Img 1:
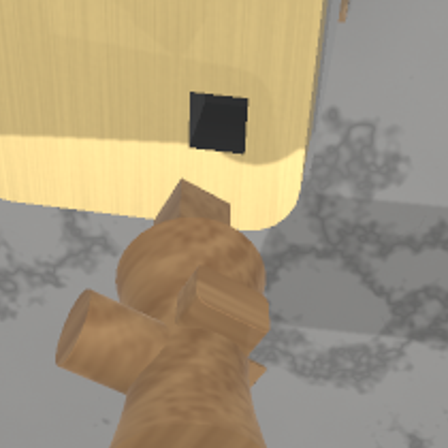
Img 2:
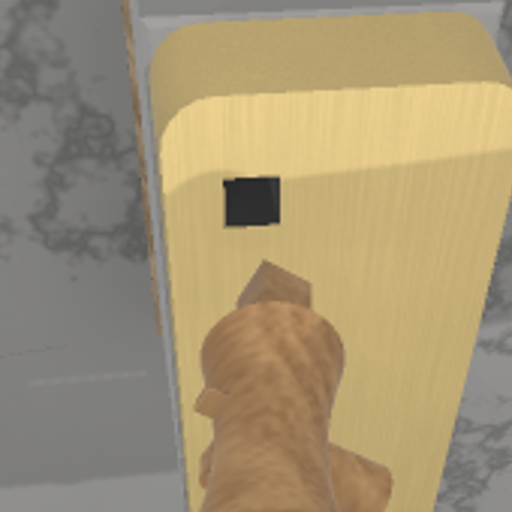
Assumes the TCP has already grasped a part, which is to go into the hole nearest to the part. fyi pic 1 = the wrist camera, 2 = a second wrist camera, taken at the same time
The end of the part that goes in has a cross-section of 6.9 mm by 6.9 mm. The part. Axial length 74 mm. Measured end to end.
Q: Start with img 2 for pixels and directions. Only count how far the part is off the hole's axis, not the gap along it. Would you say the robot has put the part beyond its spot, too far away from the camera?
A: No

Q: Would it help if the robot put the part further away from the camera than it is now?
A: Yes

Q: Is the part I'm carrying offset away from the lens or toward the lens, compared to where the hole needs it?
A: It's offset toward the lens.

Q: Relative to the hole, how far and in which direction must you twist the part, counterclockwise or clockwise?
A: Twist it 29° counterclockwise.

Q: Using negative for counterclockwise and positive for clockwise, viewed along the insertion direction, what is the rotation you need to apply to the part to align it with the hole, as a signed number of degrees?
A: -29°

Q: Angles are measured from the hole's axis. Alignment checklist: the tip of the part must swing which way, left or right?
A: left

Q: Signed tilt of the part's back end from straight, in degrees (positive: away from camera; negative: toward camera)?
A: -5°
